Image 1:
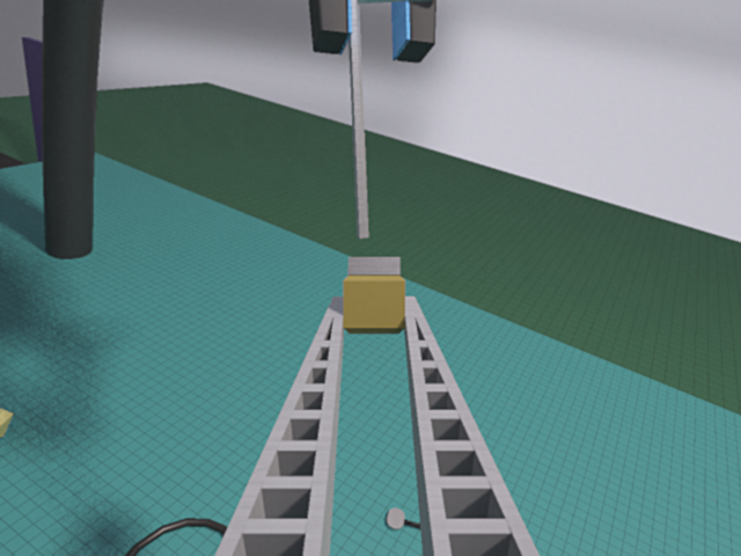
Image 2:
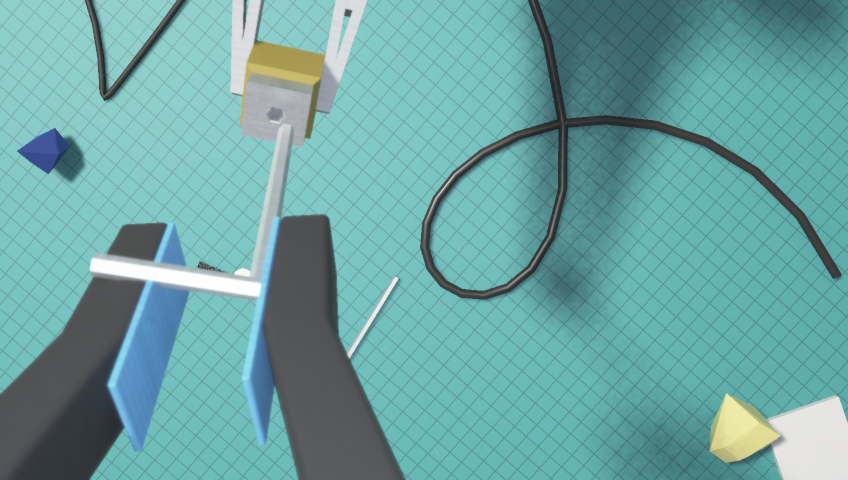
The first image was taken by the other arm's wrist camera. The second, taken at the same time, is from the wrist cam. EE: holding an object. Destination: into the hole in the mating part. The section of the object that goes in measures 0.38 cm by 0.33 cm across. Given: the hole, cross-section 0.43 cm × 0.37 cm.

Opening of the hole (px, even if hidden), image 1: [374, 259]
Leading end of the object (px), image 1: [362, 238]
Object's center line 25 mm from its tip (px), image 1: [359, 160]
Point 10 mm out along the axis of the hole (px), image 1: [373, 228]
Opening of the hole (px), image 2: [275, 115]
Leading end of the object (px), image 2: [286, 130]
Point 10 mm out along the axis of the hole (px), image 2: [270, 134]
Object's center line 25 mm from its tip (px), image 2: [279, 169]
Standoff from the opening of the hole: 0.0069 m
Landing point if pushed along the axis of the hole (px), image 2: [289, 117]
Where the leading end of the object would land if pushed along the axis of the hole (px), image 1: [362, 259]
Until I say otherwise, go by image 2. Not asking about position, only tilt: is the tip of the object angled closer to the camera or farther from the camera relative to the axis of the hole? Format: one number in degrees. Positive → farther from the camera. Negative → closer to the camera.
9
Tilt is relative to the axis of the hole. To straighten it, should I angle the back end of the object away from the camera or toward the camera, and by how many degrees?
Away from the camera, 9 degrees
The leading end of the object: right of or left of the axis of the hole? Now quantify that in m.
0.0036 m right
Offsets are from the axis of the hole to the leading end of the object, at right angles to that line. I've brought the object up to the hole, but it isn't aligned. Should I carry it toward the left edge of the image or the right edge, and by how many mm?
The left edge, 3.6 mm
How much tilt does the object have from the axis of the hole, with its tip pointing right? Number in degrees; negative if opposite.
-1
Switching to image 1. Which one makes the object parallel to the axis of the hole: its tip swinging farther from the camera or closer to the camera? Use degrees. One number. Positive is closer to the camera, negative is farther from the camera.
9
